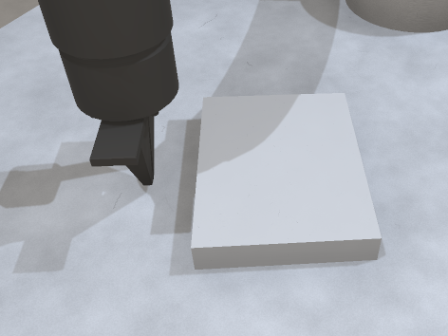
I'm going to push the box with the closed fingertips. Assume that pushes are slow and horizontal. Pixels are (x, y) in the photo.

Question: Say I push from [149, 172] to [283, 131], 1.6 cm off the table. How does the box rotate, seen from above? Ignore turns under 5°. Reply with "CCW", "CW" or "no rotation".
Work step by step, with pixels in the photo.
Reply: In the photo, it goes mostly right.
The center of mass is at [280, 169]. Projected to the push's height, it's at [280, 163].
The push's line passes above the center of mass.
Pushing right, above the center of mass, turns it clockwise.
Answer: CW
